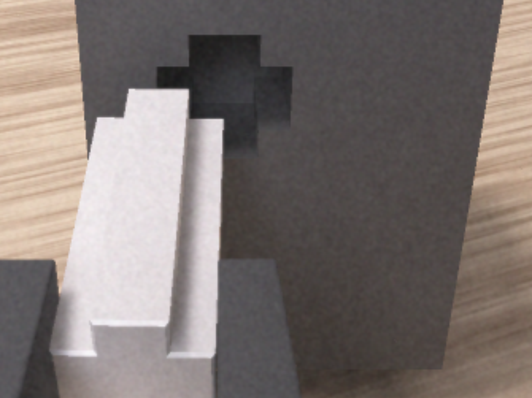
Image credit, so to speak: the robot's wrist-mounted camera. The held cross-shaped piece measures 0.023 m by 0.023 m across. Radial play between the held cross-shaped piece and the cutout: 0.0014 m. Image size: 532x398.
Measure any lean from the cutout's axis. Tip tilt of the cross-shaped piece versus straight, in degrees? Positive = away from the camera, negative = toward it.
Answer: -8.8°
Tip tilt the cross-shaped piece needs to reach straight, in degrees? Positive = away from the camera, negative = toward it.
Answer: +8.8°
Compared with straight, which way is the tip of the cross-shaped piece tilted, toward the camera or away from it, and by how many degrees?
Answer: Toward the camera, 8.8°
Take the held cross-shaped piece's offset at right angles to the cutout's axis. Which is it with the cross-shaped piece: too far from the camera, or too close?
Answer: Too far from the camera, 5.3 mm.
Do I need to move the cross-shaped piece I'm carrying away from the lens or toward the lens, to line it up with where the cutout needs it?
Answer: I need to move it toward the lens.
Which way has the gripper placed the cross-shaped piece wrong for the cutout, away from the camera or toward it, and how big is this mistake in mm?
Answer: Away from the camera, 5.3 mm.
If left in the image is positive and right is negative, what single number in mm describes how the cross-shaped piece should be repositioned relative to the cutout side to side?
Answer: -11.5 mm
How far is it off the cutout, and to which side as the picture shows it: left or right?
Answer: 11.5 mm to the left
